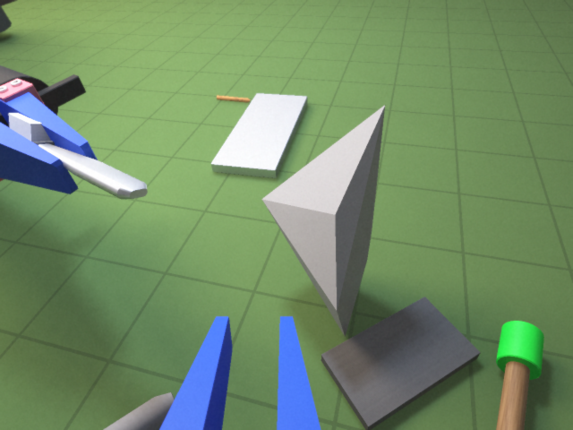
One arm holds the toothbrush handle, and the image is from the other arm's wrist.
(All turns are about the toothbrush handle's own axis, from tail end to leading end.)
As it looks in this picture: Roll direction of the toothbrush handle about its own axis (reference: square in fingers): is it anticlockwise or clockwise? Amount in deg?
Clockwise, 28 degrees
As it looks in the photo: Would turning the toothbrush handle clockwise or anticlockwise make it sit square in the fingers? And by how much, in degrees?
Anticlockwise, 28 degrees
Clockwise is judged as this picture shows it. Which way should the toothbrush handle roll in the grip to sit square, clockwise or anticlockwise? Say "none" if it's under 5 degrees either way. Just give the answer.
Anticlockwise
